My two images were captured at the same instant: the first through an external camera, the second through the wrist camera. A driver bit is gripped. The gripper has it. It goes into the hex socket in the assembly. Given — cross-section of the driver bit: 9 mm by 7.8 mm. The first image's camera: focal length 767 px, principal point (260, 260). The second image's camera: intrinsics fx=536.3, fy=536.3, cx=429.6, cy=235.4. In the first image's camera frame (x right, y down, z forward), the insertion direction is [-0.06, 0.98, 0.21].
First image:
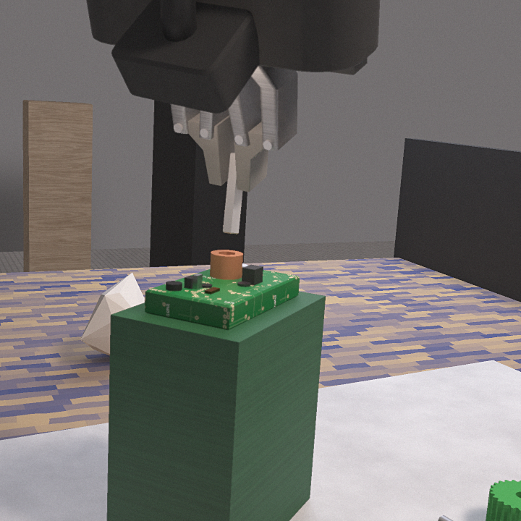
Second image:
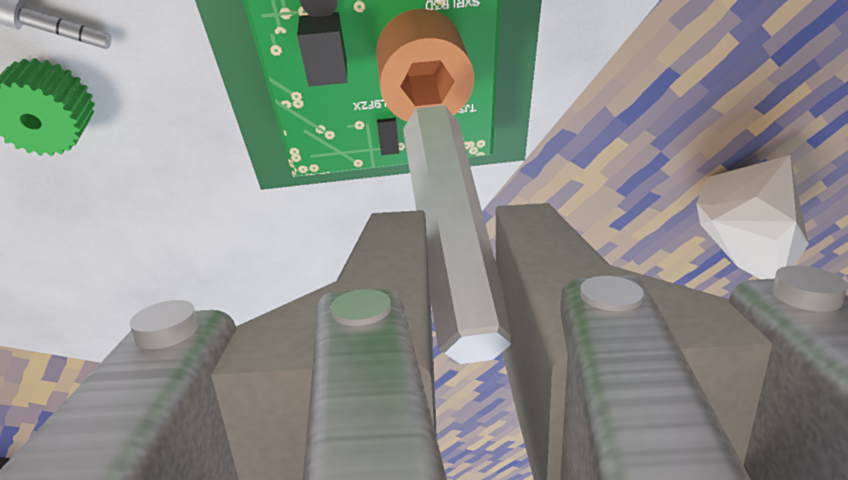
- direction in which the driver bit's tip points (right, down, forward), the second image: [-0.13, -0.77, 0.62]
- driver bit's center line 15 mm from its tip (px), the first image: (233, 203)
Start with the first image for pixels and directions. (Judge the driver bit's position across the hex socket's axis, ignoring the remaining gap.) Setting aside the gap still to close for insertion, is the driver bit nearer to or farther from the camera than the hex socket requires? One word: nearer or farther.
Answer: farther
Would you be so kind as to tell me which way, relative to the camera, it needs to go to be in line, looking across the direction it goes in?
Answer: Toward the camera
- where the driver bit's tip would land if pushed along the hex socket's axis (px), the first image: (229, 253)
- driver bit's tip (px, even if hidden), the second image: (430, 123)
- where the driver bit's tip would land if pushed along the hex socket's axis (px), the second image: (423, 91)
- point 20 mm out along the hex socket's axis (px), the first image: (228, 213)
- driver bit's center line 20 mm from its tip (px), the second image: (450, 217)
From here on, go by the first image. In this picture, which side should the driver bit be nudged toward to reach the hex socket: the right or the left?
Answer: It should be nudged toward the left.
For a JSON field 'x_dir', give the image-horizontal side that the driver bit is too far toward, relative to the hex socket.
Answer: right
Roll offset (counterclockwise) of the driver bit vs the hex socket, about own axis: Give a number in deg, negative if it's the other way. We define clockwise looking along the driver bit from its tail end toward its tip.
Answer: 0
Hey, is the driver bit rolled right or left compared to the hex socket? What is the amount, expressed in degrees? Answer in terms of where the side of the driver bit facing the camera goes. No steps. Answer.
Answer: 0°
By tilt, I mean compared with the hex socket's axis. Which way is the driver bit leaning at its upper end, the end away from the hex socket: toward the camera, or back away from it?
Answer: Back away from it
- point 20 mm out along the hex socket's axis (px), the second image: (444, 152)
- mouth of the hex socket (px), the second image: (427, 83)
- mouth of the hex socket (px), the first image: (226, 253)
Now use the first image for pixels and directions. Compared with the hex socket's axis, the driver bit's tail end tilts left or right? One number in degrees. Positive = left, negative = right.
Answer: -3
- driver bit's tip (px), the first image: (230, 233)
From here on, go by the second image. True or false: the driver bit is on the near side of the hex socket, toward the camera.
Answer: False
